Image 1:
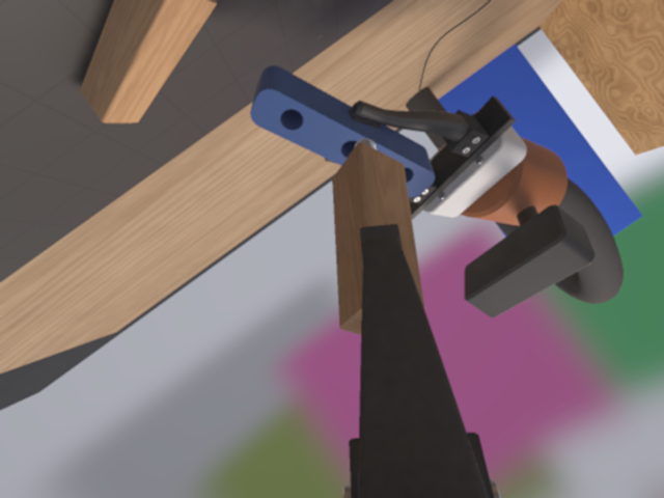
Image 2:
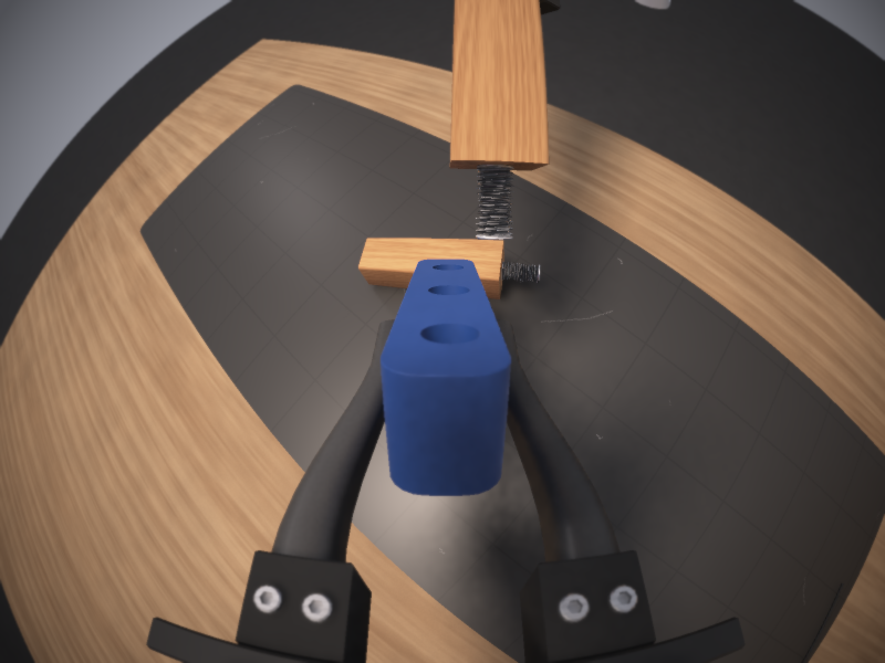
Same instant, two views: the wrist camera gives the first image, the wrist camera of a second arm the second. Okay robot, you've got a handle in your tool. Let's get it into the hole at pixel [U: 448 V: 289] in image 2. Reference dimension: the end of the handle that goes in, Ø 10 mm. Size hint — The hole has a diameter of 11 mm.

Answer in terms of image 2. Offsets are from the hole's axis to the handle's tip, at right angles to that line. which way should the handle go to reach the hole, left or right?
left
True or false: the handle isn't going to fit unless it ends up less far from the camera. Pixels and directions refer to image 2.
True
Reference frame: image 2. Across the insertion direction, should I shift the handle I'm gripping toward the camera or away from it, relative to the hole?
I should shift it toward the camera.
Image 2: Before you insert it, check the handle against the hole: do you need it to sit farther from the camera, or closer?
Closer
